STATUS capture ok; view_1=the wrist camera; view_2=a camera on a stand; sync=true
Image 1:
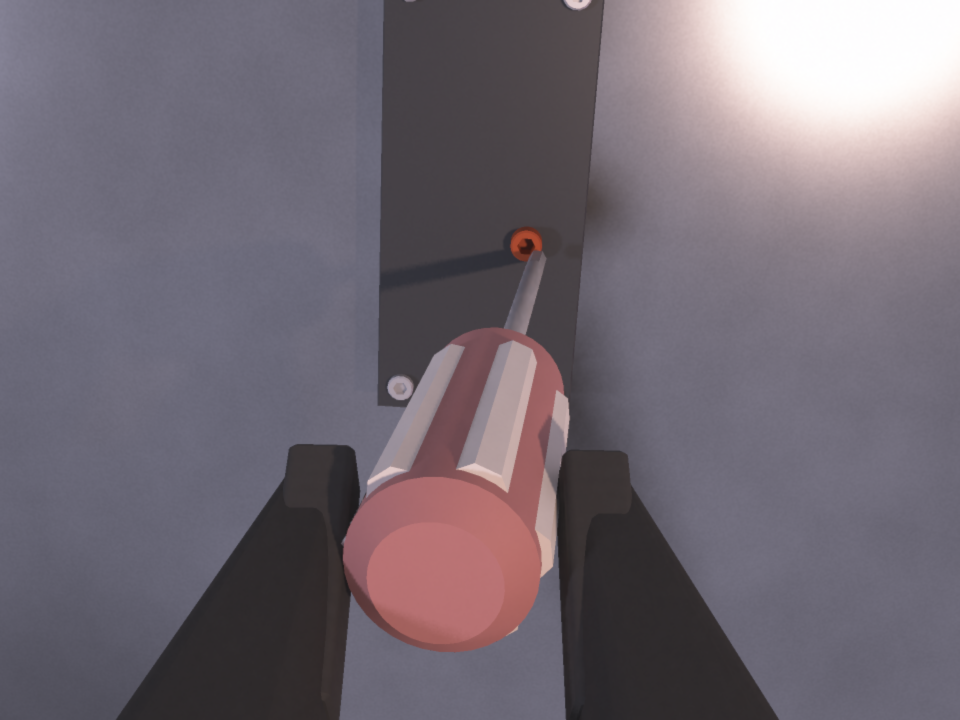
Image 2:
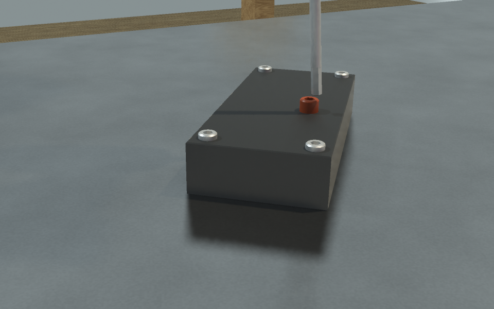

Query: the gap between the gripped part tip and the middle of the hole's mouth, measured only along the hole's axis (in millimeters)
2.3
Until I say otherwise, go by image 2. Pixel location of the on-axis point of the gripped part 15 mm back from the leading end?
x=315, y=51
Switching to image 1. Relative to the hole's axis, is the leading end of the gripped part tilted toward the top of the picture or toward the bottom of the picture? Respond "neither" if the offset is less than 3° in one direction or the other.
neither
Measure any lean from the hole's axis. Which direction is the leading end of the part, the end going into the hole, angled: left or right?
right
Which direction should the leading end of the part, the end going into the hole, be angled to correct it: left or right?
left
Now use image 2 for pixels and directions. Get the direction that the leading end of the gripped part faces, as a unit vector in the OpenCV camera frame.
[0.06, 0.93, 0.36]
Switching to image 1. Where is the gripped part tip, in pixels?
x=537, y=257
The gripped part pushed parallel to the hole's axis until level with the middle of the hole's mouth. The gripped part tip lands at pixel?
x=537, y=255
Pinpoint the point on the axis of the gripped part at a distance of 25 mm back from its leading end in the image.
x=528, y=288
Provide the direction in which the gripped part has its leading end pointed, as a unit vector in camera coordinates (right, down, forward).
[0.13, -0.33, 0.94]
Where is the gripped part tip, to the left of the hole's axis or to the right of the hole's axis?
Right
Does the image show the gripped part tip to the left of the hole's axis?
No
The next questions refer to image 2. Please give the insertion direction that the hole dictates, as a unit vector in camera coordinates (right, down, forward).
[-0.02, 0.93, 0.38]
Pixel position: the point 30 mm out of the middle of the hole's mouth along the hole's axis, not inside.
x=314, y=13
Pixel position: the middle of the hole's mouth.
x=309, y=98
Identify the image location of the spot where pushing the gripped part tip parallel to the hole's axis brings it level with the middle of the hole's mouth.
x=316, y=100
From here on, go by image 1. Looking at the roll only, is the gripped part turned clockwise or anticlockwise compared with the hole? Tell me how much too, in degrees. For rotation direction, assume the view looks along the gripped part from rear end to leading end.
1° anticlockwise
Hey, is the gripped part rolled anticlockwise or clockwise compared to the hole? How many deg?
1° anticlockwise
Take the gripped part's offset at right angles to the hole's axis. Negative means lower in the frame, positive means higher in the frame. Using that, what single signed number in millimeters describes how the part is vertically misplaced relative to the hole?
-1.9 mm
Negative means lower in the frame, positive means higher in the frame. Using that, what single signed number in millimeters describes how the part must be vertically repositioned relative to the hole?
+1.9 mm
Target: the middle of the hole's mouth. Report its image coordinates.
x=526, y=246
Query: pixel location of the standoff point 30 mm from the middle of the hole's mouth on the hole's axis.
x=524, y=283
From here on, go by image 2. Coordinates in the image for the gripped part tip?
x=316, y=94
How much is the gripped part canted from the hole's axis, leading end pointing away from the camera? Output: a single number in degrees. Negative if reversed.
-1
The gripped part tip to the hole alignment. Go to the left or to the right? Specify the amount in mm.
2.4 mm left
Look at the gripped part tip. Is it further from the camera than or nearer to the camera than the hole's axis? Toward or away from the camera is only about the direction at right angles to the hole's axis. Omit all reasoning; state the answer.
Nearer
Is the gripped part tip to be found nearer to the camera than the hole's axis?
Yes
